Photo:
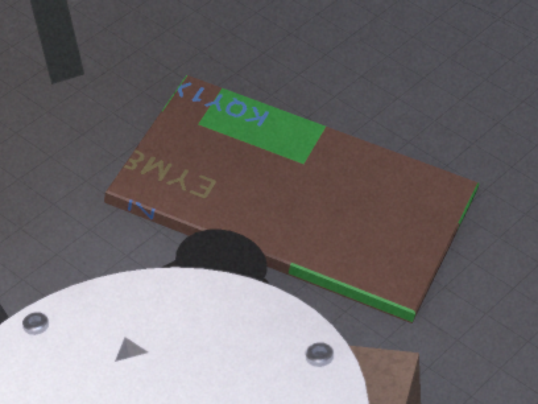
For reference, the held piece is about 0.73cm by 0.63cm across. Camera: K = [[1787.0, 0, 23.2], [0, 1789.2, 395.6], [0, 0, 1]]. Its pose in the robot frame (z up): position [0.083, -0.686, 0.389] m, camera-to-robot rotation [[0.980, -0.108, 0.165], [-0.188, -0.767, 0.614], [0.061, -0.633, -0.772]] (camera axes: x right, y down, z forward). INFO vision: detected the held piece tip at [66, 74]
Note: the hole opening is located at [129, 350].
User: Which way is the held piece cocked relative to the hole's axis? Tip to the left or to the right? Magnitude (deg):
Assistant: 2 degrees right
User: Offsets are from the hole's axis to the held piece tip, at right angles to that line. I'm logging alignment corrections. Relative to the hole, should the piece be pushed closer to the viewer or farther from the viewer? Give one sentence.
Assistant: It should be pushed farther from the viewer.
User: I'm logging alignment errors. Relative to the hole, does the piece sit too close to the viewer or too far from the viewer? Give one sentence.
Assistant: It sits too close to the viewer.
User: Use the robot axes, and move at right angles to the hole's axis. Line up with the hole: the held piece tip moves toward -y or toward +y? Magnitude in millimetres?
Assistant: 3.2 mm +y
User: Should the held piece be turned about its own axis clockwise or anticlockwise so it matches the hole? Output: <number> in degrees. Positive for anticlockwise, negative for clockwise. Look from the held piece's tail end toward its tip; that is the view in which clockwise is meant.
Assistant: 0
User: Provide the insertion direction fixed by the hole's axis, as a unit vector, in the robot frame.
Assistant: [0.22, -0.13, -0.97]
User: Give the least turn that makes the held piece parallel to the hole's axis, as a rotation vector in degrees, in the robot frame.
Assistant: [1, 2, 0]
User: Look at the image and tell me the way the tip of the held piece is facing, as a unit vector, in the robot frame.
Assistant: [0.26, -0.14, -0.96]
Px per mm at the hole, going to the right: 4.0
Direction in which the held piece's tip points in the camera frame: [0.22, 0.69, 0.69]
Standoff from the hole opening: 87.6 mm
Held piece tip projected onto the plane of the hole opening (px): [124, 361]
